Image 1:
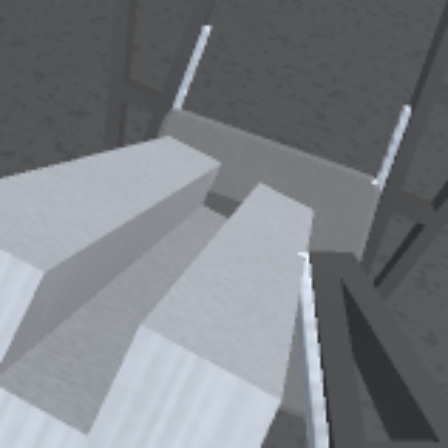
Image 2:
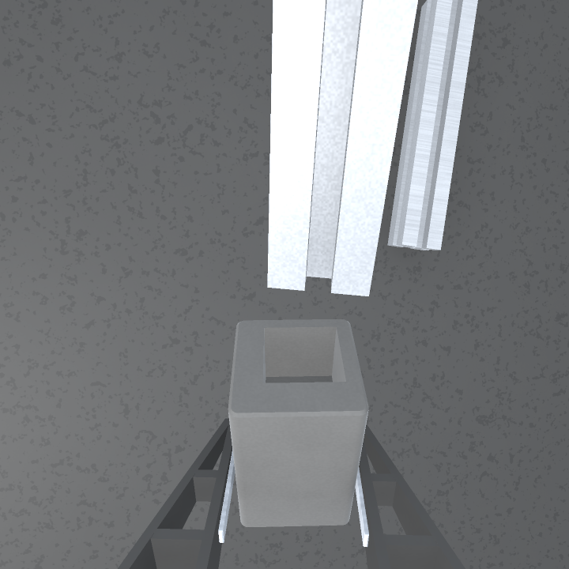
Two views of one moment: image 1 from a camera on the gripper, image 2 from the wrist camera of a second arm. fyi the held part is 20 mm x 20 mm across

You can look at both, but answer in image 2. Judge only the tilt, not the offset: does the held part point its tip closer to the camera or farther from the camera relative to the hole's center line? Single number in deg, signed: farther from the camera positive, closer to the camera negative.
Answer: -4
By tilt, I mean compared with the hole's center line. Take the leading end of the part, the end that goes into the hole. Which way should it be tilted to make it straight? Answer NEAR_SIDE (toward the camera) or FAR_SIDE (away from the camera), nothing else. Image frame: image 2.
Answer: FAR_SIDE
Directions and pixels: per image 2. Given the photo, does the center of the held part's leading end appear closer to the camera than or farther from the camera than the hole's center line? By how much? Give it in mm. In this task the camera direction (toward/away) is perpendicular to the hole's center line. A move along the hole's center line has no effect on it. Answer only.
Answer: Closer, 3.8 mm
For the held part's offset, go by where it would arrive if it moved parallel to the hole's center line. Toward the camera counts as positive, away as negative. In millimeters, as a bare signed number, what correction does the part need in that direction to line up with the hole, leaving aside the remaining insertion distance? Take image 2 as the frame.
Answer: -3.8
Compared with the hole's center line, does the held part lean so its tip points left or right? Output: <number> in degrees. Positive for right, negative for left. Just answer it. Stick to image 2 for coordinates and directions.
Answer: -2
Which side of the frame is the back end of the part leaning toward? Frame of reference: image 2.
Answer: Right
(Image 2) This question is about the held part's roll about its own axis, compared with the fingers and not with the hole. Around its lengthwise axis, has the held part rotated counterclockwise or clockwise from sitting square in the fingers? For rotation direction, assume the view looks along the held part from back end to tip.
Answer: Clockwise
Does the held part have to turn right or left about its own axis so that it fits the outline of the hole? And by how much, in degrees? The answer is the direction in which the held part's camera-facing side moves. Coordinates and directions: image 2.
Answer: Right, 7 degrees
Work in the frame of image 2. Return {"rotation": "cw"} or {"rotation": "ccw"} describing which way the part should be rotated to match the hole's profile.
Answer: {"rotation": "ccw"}
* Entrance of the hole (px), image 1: [220, 273]
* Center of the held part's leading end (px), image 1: [205, 247]
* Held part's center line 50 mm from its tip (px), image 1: [162, 299]
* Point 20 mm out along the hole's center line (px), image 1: [217, 283]
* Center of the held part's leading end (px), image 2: [319, 267]
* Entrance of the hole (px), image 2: [302, 352]
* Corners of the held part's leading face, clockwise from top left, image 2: [279, 242], [364, 249], [368, 296], [267, 287]
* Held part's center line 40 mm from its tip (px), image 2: [338, 60]
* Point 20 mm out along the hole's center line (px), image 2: [304, 291]
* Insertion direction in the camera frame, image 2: [0.00, 0.81, 0.58]
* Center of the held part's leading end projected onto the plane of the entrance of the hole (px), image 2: [314, 364]
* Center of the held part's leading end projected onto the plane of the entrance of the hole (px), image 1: [210, 238]
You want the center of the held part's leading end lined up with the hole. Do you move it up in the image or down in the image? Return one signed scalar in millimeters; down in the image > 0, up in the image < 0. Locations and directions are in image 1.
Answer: +4.8
